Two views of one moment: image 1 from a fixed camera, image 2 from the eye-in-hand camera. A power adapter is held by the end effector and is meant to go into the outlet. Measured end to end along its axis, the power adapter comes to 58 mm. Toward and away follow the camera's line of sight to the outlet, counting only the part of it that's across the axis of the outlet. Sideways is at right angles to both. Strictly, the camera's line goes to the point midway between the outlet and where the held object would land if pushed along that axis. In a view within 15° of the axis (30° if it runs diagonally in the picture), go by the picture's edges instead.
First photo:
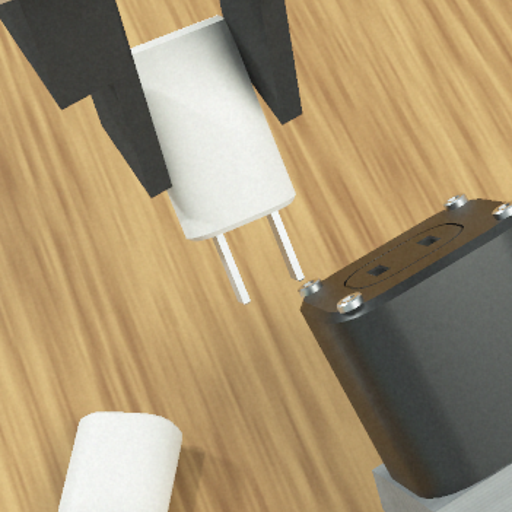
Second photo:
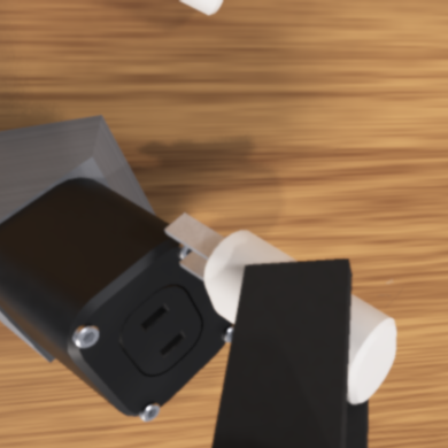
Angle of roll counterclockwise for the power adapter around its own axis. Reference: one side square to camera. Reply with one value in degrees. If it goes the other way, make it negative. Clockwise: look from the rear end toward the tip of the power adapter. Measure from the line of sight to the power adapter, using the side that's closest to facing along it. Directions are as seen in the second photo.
-22
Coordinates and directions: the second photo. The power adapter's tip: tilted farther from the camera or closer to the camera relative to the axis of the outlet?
Closer
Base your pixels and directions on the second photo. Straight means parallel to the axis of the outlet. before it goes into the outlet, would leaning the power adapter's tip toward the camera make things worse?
yes
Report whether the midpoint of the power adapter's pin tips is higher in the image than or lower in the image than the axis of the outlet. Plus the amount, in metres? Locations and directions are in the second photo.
0.0215 m higher
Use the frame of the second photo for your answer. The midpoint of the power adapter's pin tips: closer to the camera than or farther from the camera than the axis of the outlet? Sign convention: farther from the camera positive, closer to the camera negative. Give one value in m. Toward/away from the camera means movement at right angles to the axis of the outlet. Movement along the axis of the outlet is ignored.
-0.0204
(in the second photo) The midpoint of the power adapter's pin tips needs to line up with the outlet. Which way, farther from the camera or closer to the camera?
Farther
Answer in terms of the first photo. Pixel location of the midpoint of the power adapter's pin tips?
[271, 291]
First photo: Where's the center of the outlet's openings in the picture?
[403, 255]
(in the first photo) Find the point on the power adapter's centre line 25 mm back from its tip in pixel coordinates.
[227, 183]
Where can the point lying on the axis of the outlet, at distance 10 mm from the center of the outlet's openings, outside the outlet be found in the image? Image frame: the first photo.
[381, 214]
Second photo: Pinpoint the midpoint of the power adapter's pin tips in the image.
[181, 239]
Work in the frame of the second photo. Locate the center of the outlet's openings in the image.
[164, 331]
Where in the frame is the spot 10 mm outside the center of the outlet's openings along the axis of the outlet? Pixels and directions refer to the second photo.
[189, 349]
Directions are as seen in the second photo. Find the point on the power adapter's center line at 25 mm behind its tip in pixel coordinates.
[259, 289]
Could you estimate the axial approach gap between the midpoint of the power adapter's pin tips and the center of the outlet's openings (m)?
0.0047
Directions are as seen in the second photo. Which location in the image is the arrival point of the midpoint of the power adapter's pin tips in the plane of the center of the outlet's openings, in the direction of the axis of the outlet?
[169, 231]
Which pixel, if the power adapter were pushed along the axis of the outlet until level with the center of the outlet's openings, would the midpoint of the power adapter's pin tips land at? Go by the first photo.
[282, 310]
